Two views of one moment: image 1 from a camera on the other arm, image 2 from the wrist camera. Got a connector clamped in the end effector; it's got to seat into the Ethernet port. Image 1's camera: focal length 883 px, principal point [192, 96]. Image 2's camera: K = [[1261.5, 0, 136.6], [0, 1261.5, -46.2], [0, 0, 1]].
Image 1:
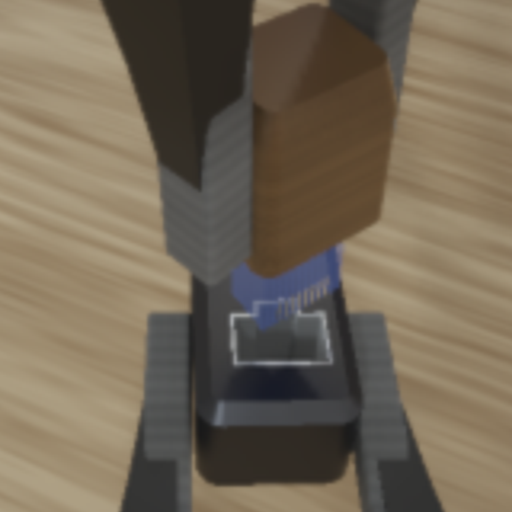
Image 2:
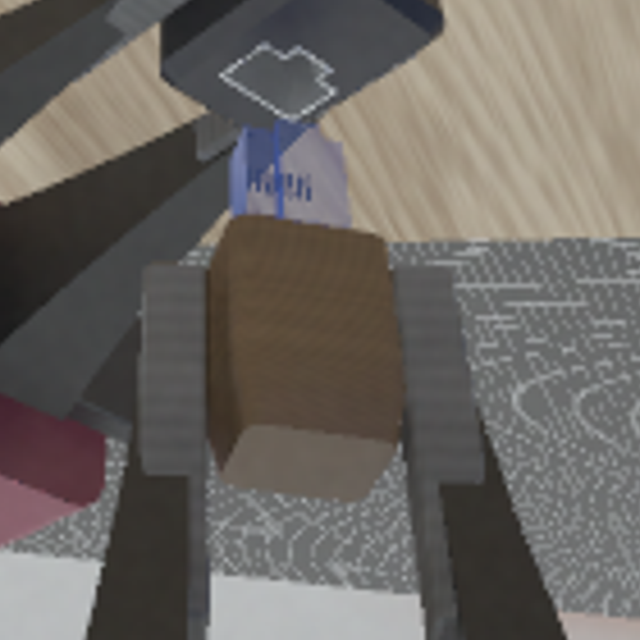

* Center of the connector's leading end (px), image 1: [285, 291]
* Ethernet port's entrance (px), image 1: [280, 338]
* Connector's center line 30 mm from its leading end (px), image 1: [293, 113]
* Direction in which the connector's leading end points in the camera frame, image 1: [0.04, 0.75, 0.66]
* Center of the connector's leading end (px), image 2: [285, 150]
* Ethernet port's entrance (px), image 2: [278, 83]
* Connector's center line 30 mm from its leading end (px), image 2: [301, 387]
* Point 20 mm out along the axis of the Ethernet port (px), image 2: [292, 220]
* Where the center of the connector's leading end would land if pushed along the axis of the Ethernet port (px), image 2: [279, 83]
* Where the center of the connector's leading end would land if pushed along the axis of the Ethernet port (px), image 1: [280, 338]
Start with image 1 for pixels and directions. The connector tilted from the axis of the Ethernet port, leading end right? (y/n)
Yes
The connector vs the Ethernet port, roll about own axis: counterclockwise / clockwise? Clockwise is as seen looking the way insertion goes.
Counterclockwise
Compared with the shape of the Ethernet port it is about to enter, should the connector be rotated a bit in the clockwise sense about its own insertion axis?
Yes
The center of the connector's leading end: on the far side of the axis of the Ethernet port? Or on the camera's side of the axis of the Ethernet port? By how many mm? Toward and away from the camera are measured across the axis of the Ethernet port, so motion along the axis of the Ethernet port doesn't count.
0.0 mm
